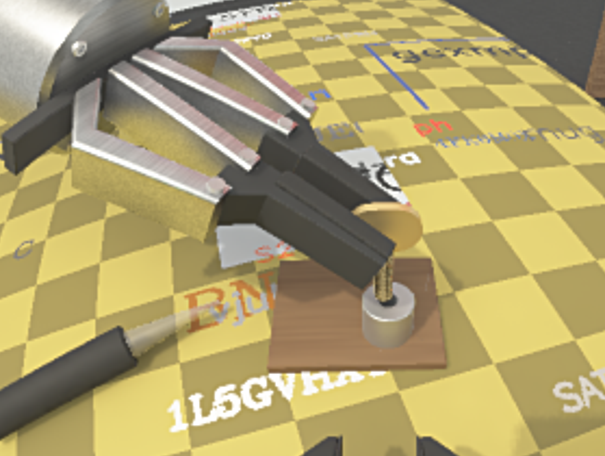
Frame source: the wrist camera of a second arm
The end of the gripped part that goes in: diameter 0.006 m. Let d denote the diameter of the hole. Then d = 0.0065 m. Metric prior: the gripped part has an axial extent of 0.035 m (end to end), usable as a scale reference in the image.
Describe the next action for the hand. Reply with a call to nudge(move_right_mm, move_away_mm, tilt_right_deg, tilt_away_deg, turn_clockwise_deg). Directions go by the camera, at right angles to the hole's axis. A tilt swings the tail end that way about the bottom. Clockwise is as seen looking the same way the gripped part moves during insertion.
nudge(1.7, -0.1, 0, -2, 0)
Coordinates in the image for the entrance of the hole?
[388, 300]
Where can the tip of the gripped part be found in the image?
[383, 294]
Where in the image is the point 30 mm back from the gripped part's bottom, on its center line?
[384, 221]
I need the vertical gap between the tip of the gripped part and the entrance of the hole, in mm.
2 mm
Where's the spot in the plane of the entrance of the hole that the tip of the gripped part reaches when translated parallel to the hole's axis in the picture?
[383, 299]
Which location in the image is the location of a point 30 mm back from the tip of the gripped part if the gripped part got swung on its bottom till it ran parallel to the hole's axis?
[385, 223]
